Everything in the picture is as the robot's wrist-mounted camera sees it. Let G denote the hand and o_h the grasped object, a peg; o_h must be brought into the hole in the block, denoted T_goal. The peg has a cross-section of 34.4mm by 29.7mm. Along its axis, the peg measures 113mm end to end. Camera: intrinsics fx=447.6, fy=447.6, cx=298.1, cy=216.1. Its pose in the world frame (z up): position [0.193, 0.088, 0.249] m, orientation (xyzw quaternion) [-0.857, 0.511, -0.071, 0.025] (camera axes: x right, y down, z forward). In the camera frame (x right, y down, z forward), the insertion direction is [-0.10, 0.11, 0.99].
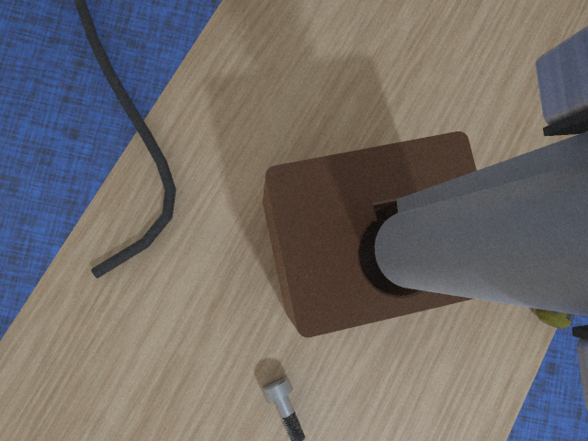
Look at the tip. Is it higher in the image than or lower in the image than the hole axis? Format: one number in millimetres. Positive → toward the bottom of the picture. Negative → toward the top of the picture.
-1.2

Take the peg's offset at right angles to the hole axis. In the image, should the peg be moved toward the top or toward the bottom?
Bottom

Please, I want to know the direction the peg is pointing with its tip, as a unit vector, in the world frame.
[-0.01, 0.06, -1.00]

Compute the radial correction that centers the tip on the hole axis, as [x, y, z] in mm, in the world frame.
[-1.5, 0.0, 0.0]

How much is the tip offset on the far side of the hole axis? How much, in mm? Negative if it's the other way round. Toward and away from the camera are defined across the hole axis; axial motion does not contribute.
0.8

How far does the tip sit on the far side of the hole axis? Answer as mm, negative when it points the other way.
0.8

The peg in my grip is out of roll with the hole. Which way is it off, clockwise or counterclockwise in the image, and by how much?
Clockwise, by 6°.

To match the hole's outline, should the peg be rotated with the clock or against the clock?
against

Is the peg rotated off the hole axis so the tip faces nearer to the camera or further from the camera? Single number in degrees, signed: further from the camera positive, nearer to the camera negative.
-3

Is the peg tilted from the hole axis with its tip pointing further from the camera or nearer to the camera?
Nearer

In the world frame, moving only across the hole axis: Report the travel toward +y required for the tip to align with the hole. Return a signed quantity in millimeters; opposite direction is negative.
0.0

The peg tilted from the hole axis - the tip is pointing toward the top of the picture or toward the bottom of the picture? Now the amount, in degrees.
1 deg up

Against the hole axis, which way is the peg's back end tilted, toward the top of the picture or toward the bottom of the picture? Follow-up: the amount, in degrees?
1 deg down

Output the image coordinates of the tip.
(411, 249)

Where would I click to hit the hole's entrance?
(400, 253)

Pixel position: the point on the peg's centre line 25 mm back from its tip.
(443, 247)

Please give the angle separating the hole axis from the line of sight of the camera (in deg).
18

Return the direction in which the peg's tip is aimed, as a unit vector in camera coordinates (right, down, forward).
[-0.16, 0.09, 0.98]

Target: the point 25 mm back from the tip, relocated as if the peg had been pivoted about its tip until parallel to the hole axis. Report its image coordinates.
(438, 246)

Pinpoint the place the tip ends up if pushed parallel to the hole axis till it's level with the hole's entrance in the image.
(401, 250)
